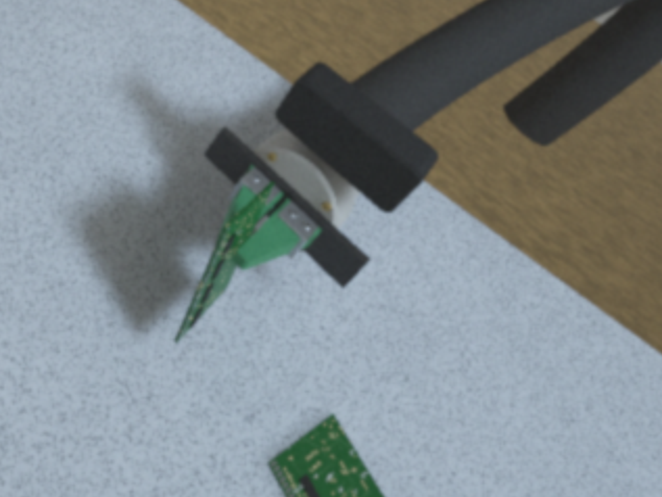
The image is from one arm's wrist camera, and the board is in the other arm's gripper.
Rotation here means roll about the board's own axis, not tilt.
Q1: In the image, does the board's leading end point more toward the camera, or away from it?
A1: toward
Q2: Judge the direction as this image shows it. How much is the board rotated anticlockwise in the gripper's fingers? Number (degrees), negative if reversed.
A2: 11
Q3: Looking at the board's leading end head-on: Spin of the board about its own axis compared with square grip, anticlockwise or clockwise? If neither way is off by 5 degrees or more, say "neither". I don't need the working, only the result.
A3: anticlockwise
